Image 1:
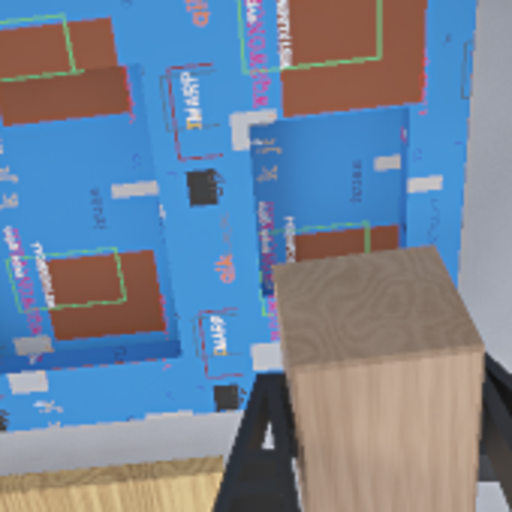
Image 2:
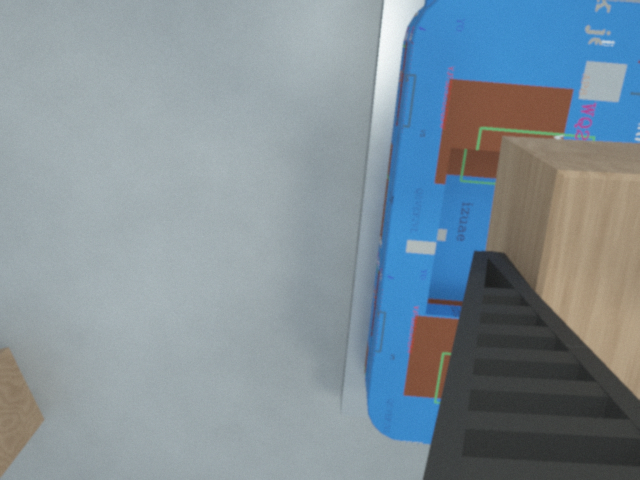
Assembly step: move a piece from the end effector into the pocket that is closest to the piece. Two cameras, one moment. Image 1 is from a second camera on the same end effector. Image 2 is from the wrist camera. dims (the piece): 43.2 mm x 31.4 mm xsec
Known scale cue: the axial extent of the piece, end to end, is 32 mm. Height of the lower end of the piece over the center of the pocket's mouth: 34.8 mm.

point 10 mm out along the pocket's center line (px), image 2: (514, 253)
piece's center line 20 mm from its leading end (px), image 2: (602, 281)
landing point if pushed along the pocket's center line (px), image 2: (514, 199)
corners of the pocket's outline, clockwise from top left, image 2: (450, 147), (589, 159), (551, 324), (425, 314)
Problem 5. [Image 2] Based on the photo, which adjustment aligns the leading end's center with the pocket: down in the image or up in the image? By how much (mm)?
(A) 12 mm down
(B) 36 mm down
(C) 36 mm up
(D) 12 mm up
A
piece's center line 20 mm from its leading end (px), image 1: (375, 406)
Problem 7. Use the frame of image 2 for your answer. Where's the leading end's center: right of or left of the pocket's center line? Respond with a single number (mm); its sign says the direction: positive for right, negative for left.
2
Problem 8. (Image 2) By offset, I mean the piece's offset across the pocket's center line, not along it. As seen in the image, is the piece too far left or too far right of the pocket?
Too far right
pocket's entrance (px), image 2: (503, 240)
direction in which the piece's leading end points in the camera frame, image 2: [0.03, -0.33, 0.94]
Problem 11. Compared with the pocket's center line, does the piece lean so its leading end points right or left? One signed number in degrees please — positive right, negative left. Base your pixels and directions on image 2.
0.0
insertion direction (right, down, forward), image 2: [0.03, -0.33, 0.94]
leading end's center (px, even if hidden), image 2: (561, 243)
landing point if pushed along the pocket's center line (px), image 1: (329, 250)
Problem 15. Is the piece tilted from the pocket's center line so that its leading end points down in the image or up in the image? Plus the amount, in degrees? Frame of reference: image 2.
0.0°
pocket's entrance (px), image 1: (331, 208)
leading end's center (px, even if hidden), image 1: (355, 339)
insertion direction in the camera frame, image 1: [-0.01, -0.52, 0.85]
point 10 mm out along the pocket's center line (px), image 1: (338, 230)
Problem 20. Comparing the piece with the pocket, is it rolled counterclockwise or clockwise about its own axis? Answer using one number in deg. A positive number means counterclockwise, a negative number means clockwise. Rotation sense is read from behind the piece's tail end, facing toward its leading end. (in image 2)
1.8
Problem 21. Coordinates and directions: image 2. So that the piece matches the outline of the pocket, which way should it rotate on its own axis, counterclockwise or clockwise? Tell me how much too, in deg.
1.8° clockwise
